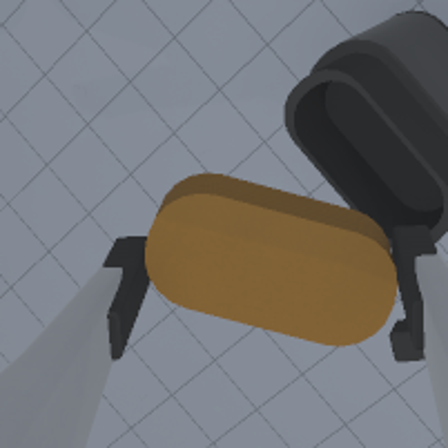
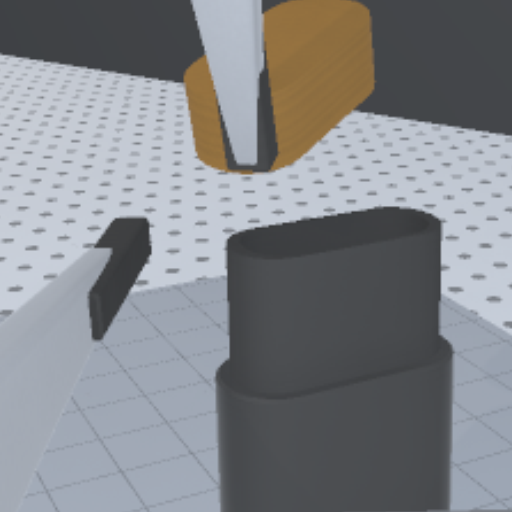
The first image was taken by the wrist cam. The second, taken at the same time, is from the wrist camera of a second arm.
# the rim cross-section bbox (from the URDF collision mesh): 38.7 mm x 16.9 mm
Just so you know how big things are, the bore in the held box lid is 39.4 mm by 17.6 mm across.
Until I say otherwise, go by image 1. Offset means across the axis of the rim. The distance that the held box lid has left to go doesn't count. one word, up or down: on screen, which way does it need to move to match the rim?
up

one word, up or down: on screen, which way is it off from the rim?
down

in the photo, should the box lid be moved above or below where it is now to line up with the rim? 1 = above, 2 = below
1

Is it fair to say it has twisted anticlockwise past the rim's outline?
Yes

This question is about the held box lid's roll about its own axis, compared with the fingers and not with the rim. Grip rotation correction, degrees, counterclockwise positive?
+18°

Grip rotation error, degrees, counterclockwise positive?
-18°

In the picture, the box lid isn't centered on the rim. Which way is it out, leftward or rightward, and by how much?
Leftward, 12.9 mm

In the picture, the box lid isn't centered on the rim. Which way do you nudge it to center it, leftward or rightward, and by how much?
Rightward, 12.9 mm

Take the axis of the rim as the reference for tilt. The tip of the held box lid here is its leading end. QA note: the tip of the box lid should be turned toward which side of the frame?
Right

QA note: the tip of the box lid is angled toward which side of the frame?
Left

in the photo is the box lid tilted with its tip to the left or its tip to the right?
left
